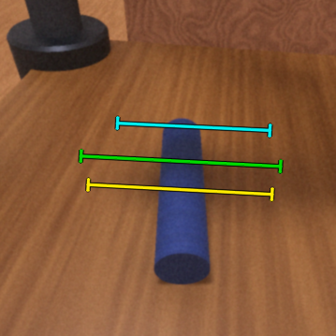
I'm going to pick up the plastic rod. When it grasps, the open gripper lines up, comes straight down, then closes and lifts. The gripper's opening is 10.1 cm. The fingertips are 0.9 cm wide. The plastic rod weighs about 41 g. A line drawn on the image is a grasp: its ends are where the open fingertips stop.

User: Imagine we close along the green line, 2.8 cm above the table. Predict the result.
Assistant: The fingers miss it, and close on air.
